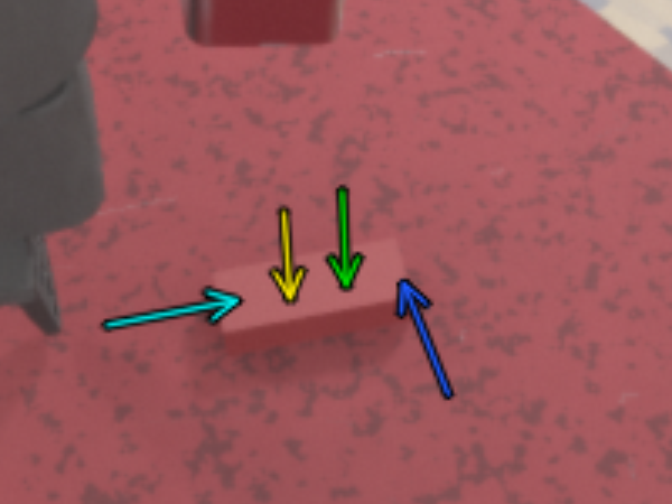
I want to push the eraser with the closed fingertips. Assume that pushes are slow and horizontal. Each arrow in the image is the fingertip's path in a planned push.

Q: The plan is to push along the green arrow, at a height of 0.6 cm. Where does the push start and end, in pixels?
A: From (342, 190) to (346, 284)

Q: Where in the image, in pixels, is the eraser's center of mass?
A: (312, 296)

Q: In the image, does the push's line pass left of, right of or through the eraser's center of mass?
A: Right of it

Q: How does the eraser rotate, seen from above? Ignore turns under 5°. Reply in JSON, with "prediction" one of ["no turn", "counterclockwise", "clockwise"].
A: {"prediction": "clockwise"}
